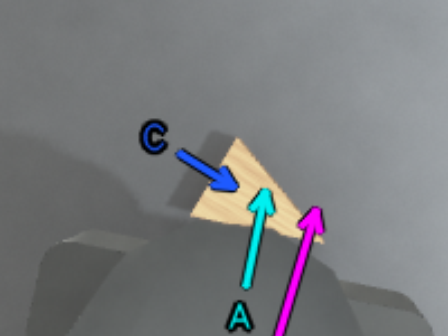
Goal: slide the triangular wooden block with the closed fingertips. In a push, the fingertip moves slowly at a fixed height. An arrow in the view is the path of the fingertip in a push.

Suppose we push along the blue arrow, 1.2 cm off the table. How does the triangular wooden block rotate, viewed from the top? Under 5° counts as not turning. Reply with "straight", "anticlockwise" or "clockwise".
straight
